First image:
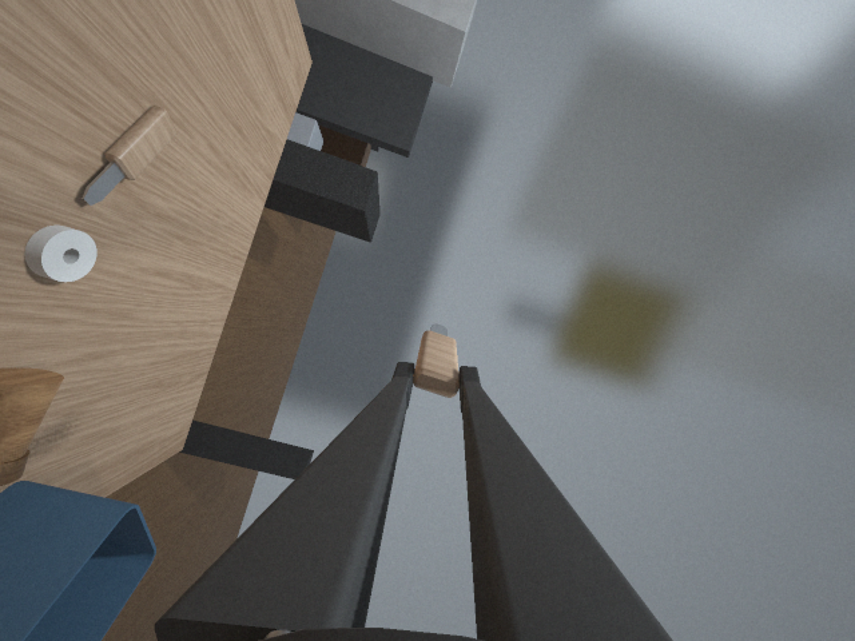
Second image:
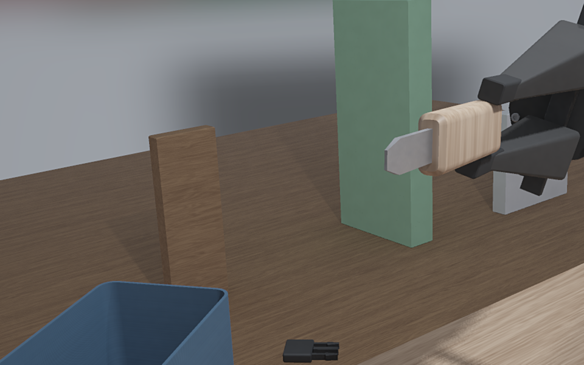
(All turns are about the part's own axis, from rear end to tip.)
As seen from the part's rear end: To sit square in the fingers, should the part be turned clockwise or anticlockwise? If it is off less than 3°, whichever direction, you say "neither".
anticlockwise
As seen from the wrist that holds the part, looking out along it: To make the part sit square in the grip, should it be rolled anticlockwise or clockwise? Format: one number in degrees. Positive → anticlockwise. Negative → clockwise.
16
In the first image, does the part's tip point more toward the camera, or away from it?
away
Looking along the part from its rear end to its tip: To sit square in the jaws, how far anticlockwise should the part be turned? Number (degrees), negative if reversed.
16
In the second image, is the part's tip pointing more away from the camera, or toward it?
toward
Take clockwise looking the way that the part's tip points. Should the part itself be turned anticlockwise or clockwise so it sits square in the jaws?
anticlockwise
